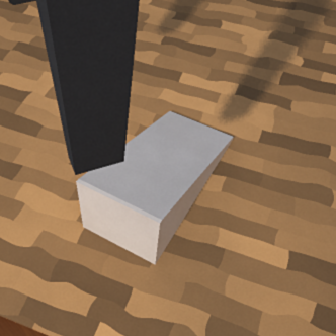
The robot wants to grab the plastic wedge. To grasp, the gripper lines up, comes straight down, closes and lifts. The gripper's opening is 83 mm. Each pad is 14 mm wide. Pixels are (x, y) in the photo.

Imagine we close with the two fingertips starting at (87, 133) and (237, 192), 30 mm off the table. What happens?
The fingers miss it, and close on air.
